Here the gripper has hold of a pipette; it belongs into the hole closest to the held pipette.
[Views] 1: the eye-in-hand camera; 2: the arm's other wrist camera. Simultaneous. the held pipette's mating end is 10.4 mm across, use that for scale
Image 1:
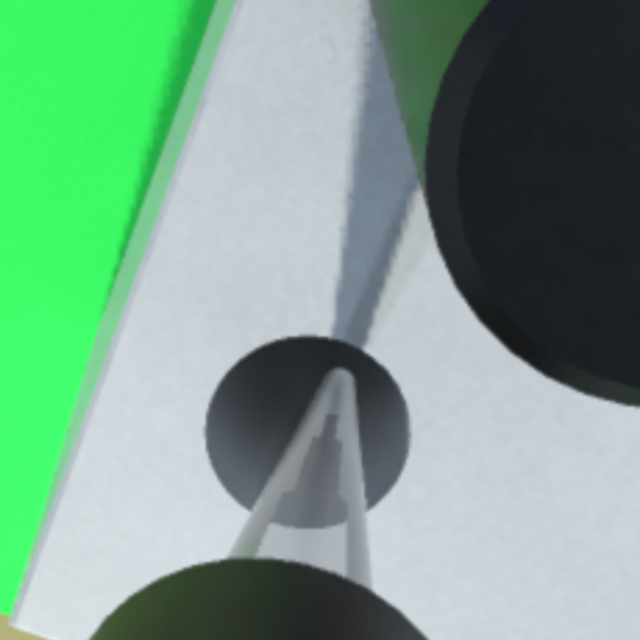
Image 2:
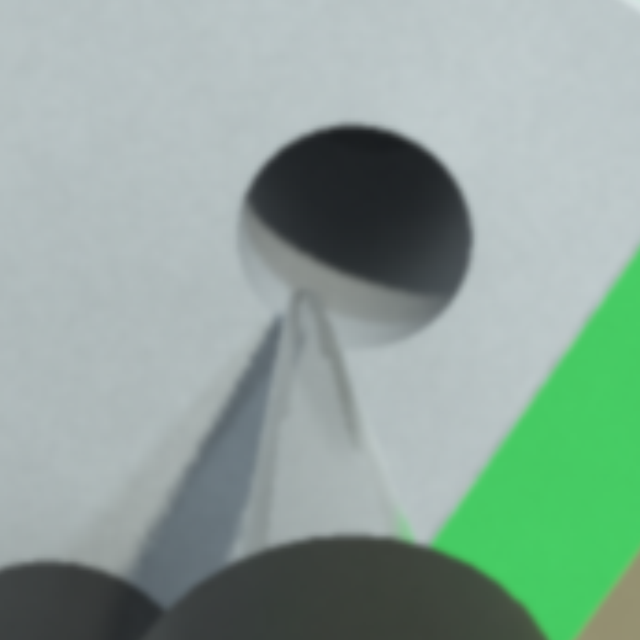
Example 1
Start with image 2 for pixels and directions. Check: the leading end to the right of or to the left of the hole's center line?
Left
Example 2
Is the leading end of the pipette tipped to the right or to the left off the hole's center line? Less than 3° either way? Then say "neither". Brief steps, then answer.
Leading end at [305, 305]
30 mm back along its center line: [324, 521]
If it were straight, that would be at [267, 505]
The difference has a component of 58.3 px to the right
At about 21.88 px/mm, that's 58.3 / 21.88 = 2.7 mm
Its back end leans asin(2.7 / 30) = 5° that way, so its leading end points to the left
=> Left
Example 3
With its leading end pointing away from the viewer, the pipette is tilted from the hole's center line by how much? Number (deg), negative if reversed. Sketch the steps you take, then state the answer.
If it were straight, the pipette would be seen about 18° from end-on
It's seen about 20° from end-on
Its back end leans 20 - 18 = 2° away from the viewer, so its leading end points toward the viewer
=> -2
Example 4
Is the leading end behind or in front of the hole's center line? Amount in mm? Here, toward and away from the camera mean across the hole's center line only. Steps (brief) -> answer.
Image 2: leading end at [305, 305], hole at [355, 238]
Image 1: leading end at [339, 383], hole at [307, 433]
Let g be the gap along the axis, d the offset away from image 2's camera, and s the offset to the right in image 2
s ≈ -2.3 mm
In image 2 it looks 4.3 mm out along the axis: 0.28 g + 0.96 d + 0.03 s = 4.3
In image 1 it looks -3.2 mm out along the axis: 0.34 g - 0.94 d + 0.02 s = -3.2
Solving: g = 1.8 mm, d = 4.0 mm
=> 4.0 mm behind
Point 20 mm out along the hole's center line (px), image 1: [311, 552]
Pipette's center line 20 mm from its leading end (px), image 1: [316, 493]
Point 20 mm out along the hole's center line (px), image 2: [341, 349]
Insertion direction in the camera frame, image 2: [-0.09, -0.31, 0.95]
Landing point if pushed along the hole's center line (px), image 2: [306, 296]
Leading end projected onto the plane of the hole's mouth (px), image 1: [338, 375]
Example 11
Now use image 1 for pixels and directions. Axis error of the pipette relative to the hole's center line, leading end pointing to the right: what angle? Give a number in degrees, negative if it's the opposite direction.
5
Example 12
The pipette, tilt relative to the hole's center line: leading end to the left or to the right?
Right
